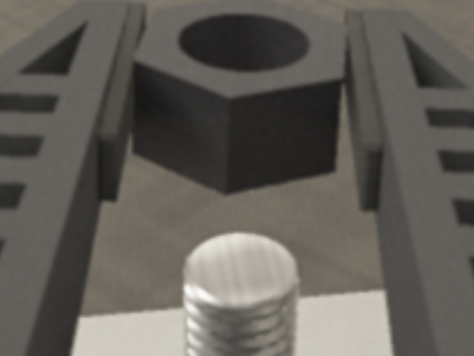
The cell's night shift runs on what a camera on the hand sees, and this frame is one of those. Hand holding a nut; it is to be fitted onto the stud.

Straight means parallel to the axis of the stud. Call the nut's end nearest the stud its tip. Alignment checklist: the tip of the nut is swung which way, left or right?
left
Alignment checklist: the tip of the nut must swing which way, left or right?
right
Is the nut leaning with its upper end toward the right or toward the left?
Its upper end is leaning toward the right.
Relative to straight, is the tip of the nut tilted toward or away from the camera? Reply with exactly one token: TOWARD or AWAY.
TOWARD
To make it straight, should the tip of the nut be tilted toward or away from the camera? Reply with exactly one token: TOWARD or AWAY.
AWAY
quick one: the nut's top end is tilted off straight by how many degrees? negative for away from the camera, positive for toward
-2°
